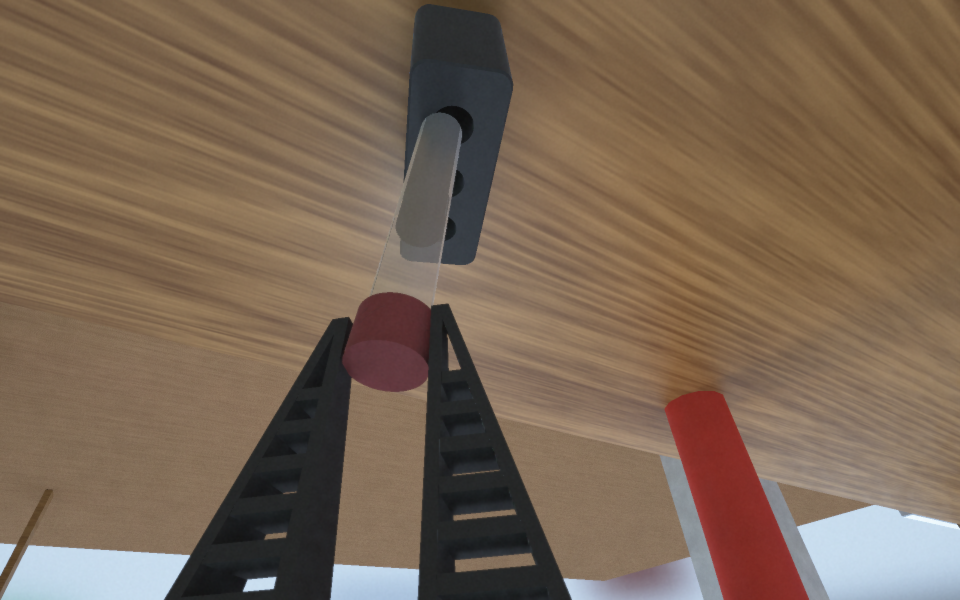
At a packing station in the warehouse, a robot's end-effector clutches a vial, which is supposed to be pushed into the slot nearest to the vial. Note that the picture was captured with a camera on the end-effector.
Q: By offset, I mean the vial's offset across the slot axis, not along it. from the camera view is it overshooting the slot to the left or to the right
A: to the left
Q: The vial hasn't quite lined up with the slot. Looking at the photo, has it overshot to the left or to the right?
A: It has overshot to the left.
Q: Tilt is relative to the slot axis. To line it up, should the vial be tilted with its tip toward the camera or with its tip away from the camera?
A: Tilt it 4° with its tip toward the camera.
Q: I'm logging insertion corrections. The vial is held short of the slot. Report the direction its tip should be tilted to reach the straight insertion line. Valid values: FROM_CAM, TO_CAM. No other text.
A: TO_CAM
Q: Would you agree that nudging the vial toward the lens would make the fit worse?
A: No
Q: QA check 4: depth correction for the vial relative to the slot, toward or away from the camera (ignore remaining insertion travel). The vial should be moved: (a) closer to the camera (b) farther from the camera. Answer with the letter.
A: a
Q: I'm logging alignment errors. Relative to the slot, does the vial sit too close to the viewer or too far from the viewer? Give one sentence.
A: It sits too far from the viewer.
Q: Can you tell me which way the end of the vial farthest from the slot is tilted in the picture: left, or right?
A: Left
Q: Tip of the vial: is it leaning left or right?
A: Right.
